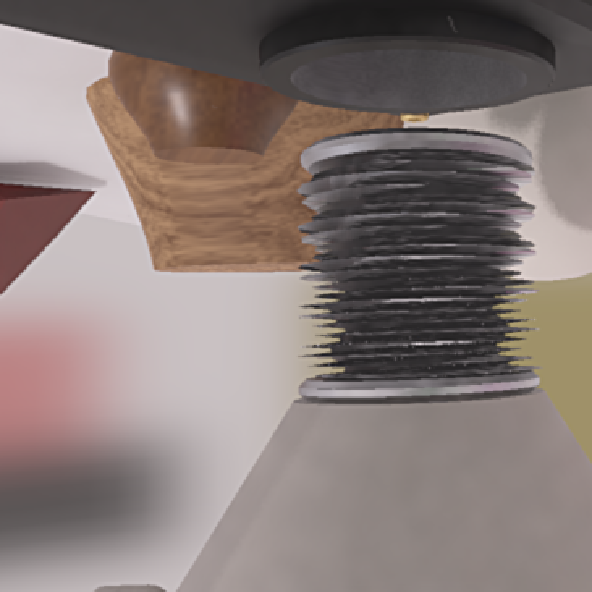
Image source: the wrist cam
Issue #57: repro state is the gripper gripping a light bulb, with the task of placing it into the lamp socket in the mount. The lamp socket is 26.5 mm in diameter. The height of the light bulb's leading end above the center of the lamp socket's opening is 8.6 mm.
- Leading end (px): (419, 152)
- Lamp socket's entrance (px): (411, 83)
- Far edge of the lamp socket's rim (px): (412, 108)
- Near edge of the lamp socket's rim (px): (410, 49)
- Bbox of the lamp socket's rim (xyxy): [290, 49, 526, 108]
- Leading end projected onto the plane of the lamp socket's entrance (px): (417, 76)
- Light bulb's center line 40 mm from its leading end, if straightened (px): (425, 529)

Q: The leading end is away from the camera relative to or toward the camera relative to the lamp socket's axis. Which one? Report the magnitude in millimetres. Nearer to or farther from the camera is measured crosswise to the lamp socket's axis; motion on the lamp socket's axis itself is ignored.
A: Toward, 3.0 mm

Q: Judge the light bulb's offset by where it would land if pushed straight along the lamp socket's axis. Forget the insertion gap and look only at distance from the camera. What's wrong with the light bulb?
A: Too close to the camera.

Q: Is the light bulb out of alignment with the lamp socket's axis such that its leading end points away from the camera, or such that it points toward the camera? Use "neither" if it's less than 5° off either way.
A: neither

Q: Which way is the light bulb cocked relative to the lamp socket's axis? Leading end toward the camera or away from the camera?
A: Away
